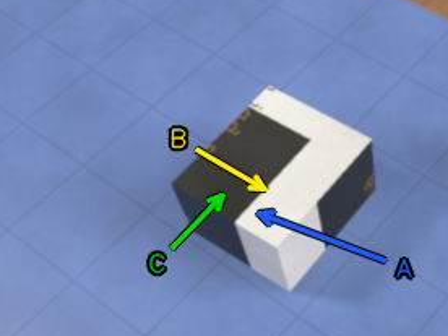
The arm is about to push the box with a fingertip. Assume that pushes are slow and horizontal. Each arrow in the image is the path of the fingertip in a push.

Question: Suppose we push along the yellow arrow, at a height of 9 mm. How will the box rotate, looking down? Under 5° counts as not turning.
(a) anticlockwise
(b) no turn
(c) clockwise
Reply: b
